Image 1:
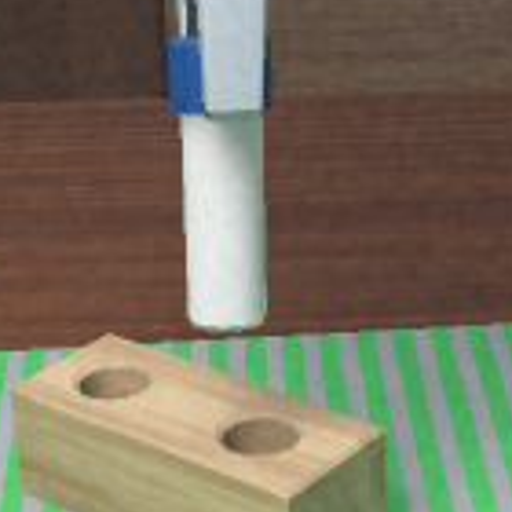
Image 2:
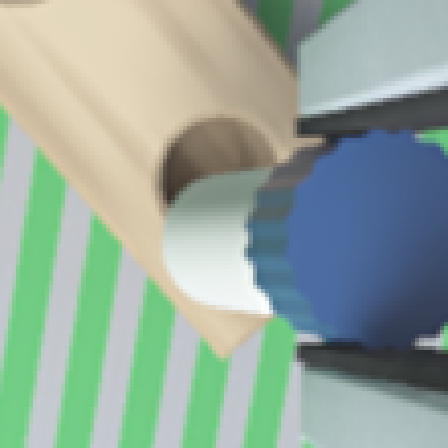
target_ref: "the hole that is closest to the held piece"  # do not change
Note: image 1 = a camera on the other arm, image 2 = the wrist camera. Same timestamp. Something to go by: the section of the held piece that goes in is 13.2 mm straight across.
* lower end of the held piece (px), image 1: (227, 321)
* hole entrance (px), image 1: (260, 433)
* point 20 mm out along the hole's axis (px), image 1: (255, 332)
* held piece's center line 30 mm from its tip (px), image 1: (222, 144)
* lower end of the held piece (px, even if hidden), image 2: (223, 240)
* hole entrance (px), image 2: (222, 178)
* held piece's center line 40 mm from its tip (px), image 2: (360, 240)
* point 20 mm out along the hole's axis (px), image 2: (264, 209)
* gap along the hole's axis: 0.0240 m
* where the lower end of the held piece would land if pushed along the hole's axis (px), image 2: (177, 200)
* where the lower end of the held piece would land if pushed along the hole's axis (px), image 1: (234, 443)

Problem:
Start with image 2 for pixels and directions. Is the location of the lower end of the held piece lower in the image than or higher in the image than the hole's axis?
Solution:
lower

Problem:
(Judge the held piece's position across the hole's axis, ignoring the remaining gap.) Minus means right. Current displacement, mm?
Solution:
5.1 mm

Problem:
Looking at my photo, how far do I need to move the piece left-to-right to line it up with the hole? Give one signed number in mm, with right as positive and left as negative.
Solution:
+5.1 mm

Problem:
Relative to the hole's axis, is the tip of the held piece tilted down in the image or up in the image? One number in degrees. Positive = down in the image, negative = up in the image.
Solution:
11

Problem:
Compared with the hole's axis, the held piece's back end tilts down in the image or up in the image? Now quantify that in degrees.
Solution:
up, 11°

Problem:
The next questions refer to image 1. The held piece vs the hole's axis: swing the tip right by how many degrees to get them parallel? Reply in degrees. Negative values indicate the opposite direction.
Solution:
1

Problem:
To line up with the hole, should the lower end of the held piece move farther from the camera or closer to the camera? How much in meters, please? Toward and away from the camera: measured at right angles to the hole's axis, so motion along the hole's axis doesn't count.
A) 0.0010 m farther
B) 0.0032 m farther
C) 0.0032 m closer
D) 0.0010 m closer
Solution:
B

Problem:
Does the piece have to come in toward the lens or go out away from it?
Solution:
out
